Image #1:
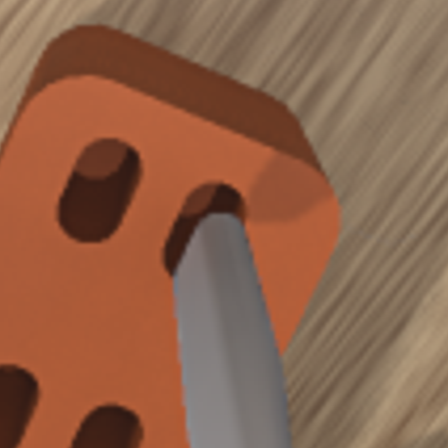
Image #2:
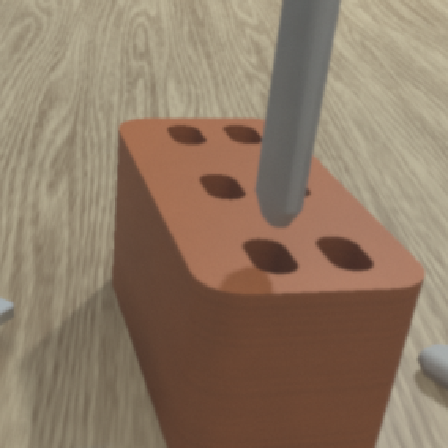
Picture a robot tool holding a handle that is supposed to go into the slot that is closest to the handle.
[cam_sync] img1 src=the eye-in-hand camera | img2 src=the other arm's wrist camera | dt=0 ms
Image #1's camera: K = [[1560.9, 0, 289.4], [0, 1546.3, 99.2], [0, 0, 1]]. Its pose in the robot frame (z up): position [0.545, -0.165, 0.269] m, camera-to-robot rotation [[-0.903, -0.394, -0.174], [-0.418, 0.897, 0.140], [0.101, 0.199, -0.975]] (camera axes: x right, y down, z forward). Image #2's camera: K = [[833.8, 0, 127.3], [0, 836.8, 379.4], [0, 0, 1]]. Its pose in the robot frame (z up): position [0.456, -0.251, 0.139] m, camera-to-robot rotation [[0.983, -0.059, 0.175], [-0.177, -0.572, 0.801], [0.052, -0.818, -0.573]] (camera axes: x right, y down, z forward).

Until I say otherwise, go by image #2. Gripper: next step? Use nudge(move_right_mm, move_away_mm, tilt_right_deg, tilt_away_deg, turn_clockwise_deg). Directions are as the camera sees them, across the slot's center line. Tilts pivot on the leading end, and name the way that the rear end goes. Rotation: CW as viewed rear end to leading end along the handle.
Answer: nudge(0.2, 0.1, 0, 0, 0)
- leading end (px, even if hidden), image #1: (208,251)
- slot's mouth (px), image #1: (204,234)
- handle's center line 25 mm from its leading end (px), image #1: (220,315)
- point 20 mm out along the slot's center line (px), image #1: (212,280)
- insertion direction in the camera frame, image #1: [-0.10, -0.20, 0.97]
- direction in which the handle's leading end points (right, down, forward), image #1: [-0.10, -0.20, 0.97]
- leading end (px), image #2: (275,218)
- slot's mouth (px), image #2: (269,255)
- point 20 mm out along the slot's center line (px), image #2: (286,153)
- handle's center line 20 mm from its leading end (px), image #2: (293,110)
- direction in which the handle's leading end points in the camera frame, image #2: [-0.05, 0.82, 0.57]
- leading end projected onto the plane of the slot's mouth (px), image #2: (269,255)
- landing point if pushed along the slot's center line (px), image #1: (205,234)
